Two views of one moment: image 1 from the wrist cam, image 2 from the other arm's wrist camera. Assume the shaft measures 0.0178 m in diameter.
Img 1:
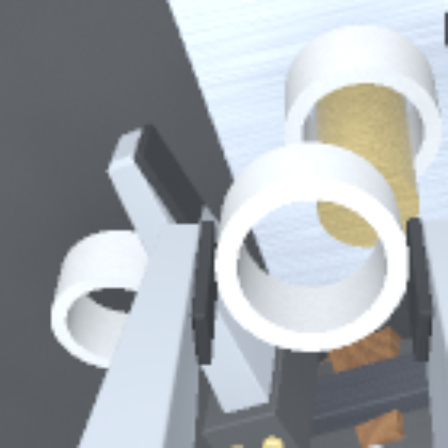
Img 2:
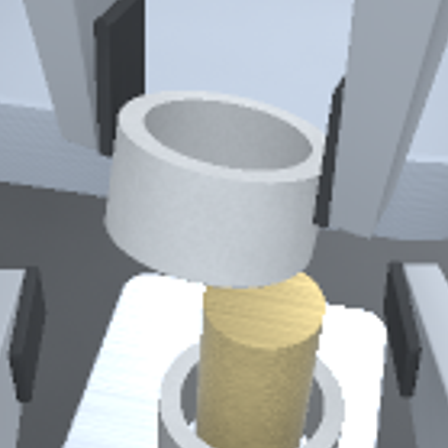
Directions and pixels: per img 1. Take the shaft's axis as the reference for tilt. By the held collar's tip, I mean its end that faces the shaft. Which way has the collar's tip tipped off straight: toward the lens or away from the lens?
Away from the lens, by 15°.
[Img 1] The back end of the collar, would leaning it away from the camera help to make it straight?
Yes
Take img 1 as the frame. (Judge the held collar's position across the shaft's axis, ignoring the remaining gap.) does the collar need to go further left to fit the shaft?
no
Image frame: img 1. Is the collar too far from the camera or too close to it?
Too close to the camera, by 2.7 mm.
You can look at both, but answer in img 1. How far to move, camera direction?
2.7 mm away from the camera.
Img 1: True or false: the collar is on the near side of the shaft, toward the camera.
True
